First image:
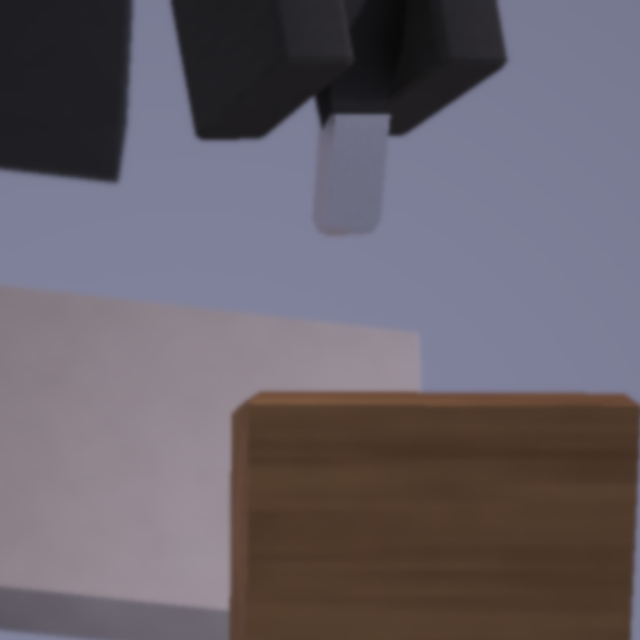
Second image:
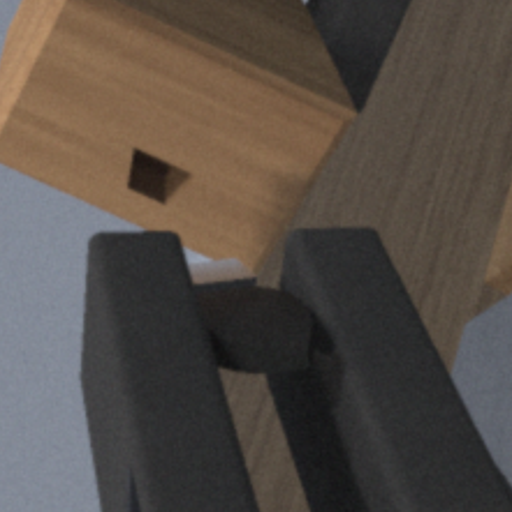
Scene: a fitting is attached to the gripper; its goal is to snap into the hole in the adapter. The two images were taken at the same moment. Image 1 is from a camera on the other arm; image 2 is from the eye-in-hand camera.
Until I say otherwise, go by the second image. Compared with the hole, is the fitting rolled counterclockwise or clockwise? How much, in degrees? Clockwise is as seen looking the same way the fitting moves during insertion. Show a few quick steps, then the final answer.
Across its tip, its midline runs from (174, 282) to (227, 276)
Matched to the hole, that would run from (177, 268) to (224, 289)
So it's rolled about 32° counterclockwise
Answer: counterclockwise, 32 degrees

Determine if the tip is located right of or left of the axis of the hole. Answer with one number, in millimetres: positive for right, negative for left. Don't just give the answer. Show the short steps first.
Tip at (201, 279), hole at (156, 179)
Gap along the axis ≈ 18.9 mm
Pushed straight in, it lands at (192, 212)
Its miss has a component of 32.5 px right
Scale that way ≈ 7.99 px/mm
Offset = 32.5 / 7.99 = 4.1 mm
Answer: 4.1

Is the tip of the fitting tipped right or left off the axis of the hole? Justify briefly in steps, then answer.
Tip at (201, 279)
30 mm back along its center line: (260, 339)
If it were straight, that would be at (219, 421)
The difference has a component of 48.2 px right
At about 10.87 px/mm, that's 48.2 / 10.87 = 4.4 mm
Its back end leans asin(4.4 / 30) = 8° that way, so its tip points left
Answer: left

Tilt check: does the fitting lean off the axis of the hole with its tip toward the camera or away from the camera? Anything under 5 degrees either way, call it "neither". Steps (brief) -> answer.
Tip at (201, 279)
30 mm back along its center line: (260, 339)
If it were straight, that would be at (219, 421)
The difference has a component of 70.7 px toward the camera
At about 9.19 px/mm, that's 70.7 / 9.19 = 7.7 mm
Its back end leans asin(7.7 / 30) = 15° that way, so its tip points away from the camera
Answer: away

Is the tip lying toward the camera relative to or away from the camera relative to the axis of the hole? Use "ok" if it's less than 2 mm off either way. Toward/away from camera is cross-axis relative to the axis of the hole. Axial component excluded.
away

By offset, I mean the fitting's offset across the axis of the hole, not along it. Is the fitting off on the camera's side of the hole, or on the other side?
the other side
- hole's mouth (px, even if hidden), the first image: (393, 400)
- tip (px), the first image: (340, 232)
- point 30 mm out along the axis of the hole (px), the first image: (400, 128)
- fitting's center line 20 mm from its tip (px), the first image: (355, 40)
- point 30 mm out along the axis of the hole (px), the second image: (164, 287)
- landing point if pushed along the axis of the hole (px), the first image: (337, 400)
